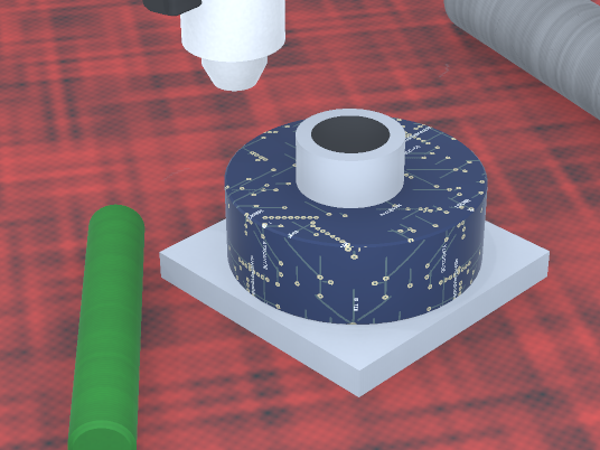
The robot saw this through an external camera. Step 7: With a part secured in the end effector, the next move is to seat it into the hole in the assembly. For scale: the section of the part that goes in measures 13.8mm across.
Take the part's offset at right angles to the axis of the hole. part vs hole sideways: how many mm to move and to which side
23.4 mm, right
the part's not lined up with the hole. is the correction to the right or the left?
to the right
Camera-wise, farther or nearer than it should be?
Farther
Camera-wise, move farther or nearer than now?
Nearer
